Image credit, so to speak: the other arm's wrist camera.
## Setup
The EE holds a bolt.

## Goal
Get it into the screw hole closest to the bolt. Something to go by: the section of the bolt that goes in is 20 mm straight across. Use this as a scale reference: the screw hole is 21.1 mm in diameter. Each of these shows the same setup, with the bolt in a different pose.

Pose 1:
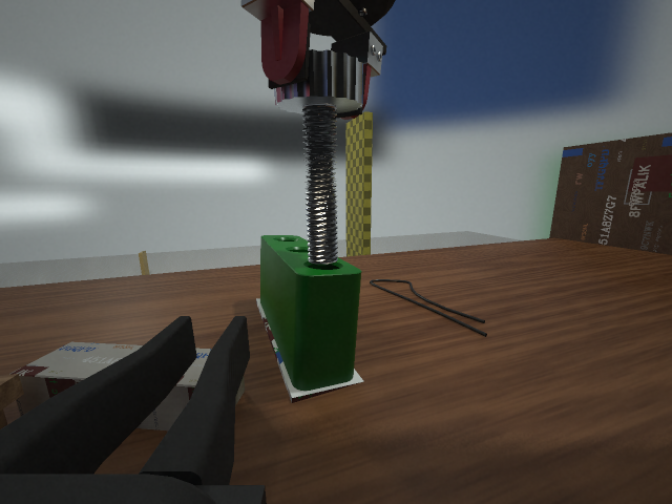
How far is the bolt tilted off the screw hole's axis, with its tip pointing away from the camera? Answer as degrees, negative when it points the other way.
+6

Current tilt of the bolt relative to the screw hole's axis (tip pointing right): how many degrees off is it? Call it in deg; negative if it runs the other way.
+4

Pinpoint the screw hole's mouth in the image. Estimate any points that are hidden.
[323, 264]

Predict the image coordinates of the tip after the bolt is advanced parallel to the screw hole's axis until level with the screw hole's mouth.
[322, 262]

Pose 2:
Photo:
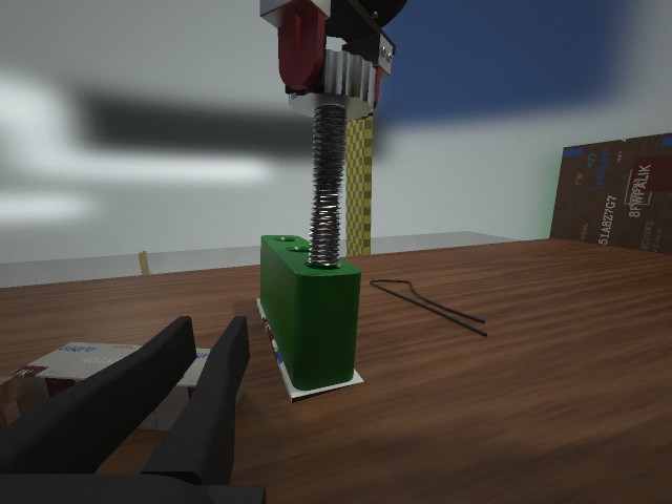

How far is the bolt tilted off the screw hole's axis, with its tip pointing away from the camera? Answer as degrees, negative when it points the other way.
0

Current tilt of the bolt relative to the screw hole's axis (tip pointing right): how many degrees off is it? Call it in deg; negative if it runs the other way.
0

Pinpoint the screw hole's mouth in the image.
[323, 264]

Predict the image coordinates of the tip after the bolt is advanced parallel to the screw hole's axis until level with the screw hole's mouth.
[323, 264]

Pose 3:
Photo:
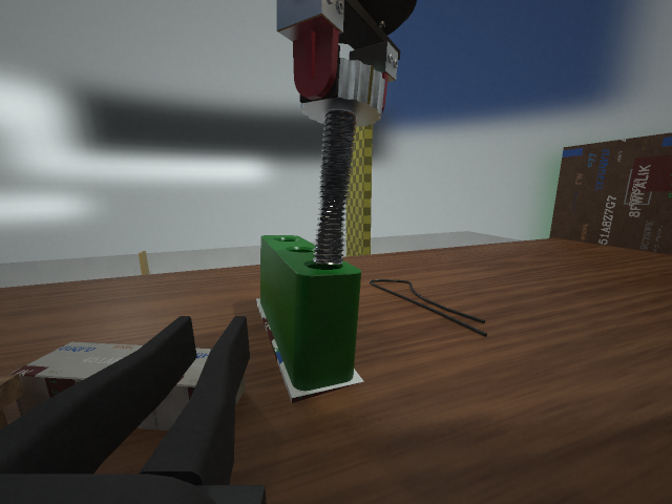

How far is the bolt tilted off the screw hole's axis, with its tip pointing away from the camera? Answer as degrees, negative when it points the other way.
-3

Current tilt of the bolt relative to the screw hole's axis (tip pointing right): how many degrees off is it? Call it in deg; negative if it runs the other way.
-2

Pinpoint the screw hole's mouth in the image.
[323, 264]

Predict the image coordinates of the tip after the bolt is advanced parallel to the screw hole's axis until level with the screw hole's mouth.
[327, 263]

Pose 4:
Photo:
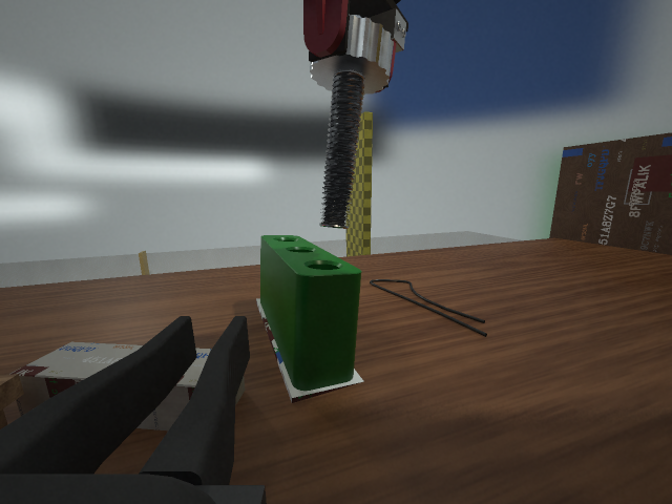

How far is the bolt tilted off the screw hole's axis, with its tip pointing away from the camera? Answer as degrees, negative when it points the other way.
-4

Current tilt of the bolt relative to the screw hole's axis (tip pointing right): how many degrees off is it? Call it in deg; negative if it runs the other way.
-3

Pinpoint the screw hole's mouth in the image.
[323, 264]

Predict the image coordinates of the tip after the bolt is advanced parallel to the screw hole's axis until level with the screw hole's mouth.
[331, 262]

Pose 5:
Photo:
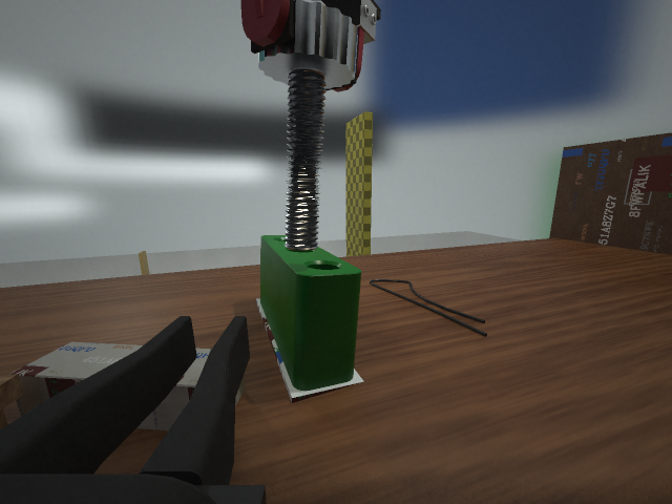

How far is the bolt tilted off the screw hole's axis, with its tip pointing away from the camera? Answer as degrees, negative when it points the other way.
+4

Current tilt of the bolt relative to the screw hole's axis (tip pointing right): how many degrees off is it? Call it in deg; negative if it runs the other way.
0

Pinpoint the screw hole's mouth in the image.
[323, 264]

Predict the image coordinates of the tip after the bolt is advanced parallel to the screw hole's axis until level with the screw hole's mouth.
[300, 267]

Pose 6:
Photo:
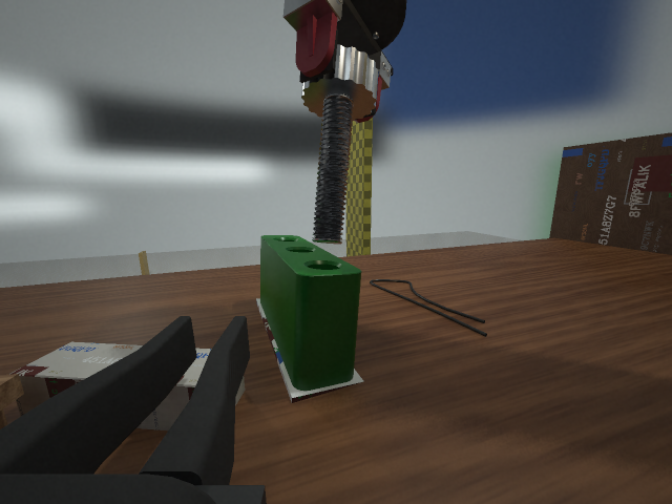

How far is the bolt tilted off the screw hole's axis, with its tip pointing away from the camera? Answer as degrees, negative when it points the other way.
-13

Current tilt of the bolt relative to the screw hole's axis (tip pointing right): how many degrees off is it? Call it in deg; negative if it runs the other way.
-2

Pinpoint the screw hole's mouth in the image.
[323, 264]

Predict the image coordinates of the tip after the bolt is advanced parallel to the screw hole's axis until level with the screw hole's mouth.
[325, 264]

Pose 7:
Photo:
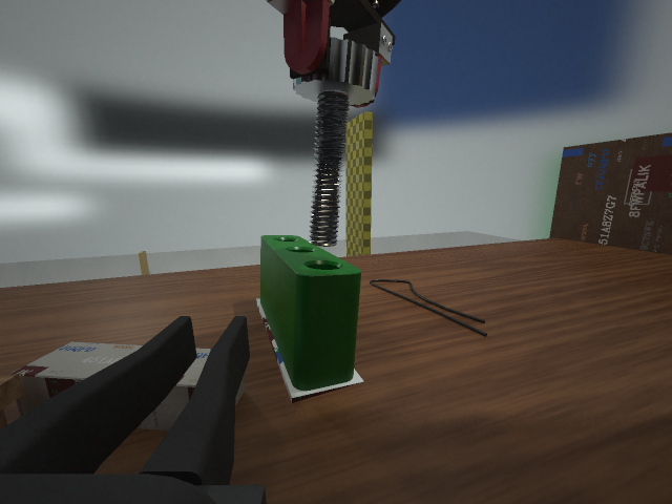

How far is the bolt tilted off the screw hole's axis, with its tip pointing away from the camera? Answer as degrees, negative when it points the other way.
+4

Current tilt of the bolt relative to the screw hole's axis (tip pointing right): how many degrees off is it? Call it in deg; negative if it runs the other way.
-1

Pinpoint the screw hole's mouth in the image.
[323, 264]

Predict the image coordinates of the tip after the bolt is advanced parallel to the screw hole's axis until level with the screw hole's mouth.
[321, 259]
